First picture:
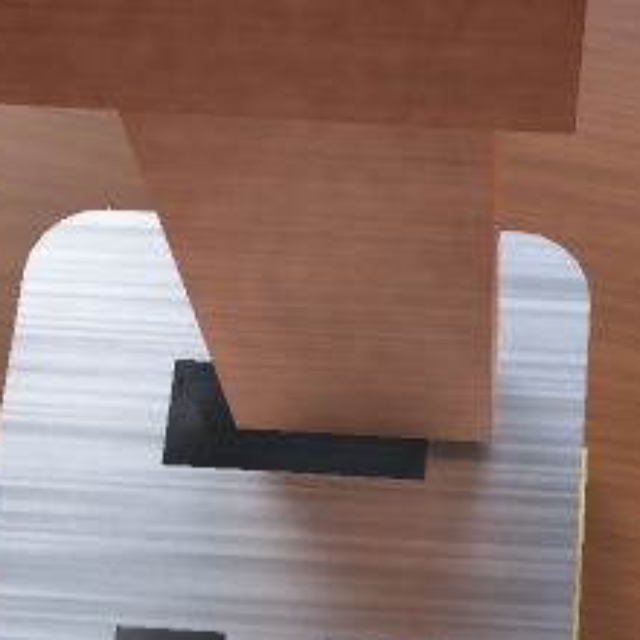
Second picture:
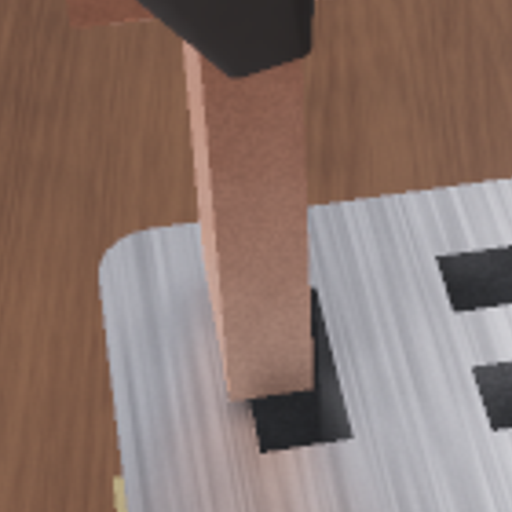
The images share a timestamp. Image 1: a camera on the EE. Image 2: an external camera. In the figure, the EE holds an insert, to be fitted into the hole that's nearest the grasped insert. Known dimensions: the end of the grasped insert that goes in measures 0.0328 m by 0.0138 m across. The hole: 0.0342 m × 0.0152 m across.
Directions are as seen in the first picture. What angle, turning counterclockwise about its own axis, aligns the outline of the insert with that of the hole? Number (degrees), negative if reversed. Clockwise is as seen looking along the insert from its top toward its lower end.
0
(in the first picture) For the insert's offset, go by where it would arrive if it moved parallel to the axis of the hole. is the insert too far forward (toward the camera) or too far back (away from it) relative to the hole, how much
too far back, 1.3 mm
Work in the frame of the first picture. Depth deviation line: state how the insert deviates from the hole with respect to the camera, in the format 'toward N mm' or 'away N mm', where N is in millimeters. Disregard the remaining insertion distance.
away 1.3 mm
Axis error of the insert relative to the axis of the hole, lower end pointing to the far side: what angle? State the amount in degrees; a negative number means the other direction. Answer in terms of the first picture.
0
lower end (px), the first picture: (368, 386)
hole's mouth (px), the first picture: (298, 419)
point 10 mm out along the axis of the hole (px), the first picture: (288, 382)
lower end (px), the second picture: (256, 321)
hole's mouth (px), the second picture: (289, 366)
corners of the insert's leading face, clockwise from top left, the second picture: (203, 259), (280, 248), (313, 388), (229, 401)
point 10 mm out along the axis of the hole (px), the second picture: (287, 325)
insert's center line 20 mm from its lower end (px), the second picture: (250, 238)
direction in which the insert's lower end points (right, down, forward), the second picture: [0.00, 0.73, 0.69]
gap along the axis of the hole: 2.2 mm
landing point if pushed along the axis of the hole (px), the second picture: (257, 330)
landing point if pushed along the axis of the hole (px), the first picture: (369, 394)
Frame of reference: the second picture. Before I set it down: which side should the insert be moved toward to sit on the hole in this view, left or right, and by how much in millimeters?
Right, 5.1 millimeters
